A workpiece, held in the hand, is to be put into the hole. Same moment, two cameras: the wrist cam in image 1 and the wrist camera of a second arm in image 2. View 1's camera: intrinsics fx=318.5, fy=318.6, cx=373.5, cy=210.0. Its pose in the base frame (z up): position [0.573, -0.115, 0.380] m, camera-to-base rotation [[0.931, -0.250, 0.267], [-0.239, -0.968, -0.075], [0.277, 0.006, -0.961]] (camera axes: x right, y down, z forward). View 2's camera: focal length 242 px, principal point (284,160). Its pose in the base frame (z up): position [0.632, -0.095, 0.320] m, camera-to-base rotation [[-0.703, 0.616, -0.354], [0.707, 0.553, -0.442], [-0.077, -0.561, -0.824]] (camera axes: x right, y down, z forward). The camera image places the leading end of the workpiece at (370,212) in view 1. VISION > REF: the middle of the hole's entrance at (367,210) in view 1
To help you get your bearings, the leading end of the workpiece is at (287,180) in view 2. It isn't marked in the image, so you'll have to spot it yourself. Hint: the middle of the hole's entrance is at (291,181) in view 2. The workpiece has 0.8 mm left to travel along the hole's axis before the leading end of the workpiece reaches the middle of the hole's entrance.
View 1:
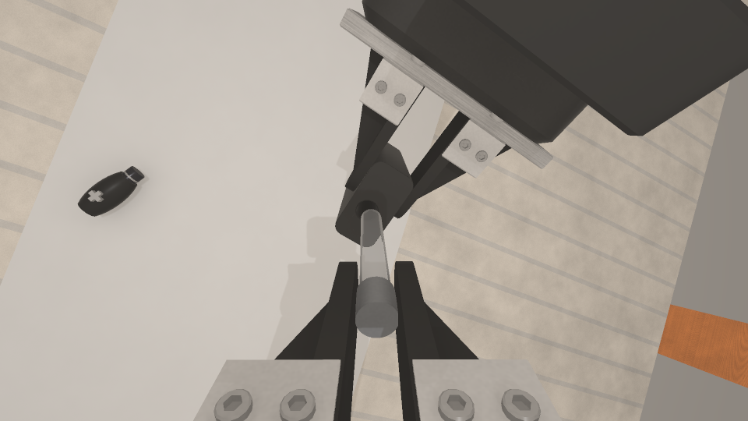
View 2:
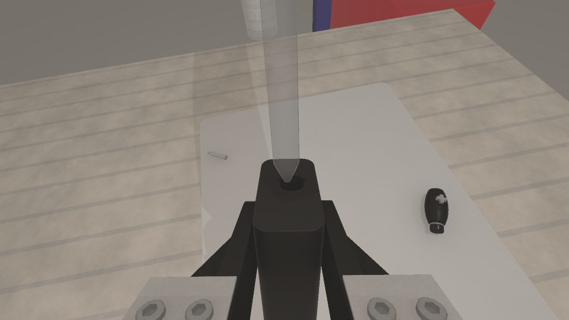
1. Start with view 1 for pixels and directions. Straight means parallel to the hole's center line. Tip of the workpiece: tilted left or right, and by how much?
Left by 2.0°
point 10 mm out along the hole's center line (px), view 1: (366,219)
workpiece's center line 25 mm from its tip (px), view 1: (372,237)
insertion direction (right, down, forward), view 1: [0.00, -0.35, 0.94]
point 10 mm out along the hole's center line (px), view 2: (291,155)
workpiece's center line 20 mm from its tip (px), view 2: (284,123)
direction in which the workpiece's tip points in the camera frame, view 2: [0.05, 0.85, 0.52]
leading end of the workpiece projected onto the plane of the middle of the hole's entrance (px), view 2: (287,182)
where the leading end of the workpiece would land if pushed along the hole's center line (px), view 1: (370,211)
